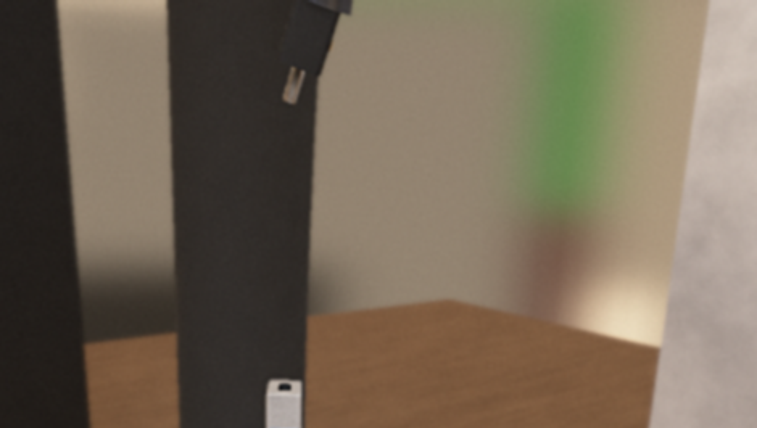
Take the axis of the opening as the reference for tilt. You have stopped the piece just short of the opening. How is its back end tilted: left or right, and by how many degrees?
Right, 17°
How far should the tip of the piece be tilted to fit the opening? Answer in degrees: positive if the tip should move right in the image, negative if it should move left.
+17°
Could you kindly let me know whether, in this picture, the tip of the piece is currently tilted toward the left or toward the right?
The tip is tilted toward the left.
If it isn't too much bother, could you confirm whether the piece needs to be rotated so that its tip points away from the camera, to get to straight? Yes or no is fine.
No
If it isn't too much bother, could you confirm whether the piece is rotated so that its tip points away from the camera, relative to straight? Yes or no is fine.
Yes
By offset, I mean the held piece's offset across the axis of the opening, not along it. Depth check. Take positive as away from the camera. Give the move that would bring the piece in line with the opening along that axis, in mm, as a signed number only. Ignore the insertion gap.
+6
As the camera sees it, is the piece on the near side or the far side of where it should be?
the near side
